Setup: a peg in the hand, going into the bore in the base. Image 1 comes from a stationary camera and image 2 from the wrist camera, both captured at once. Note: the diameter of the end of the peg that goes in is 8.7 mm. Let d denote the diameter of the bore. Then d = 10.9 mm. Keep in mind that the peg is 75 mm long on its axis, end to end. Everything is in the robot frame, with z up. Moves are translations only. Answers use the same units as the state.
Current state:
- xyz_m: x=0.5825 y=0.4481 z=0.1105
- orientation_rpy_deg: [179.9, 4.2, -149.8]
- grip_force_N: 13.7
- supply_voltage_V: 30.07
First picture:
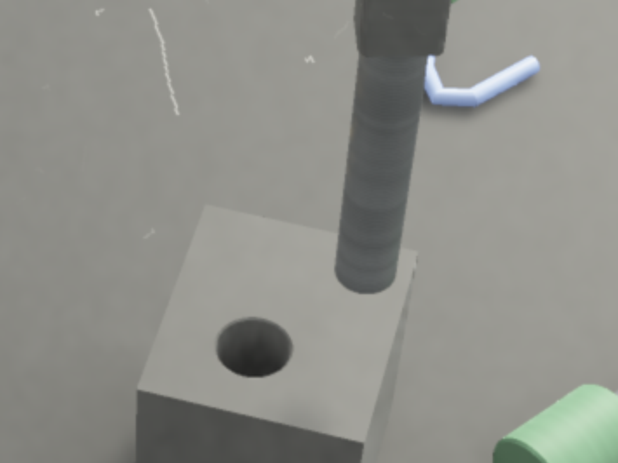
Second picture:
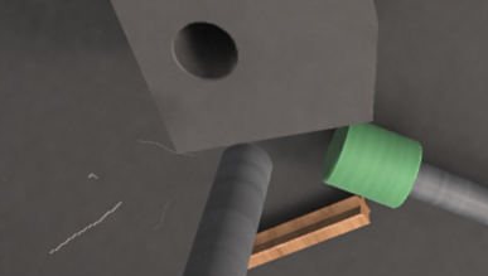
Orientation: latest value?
[179.9, 4.2, -149.8]

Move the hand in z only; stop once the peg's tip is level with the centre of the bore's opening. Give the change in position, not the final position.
x=0.0000 y=0.0000 z=-0.0149

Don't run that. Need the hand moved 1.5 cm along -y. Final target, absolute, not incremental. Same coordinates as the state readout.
x=0.5825 y=0.4331 z=0.1105
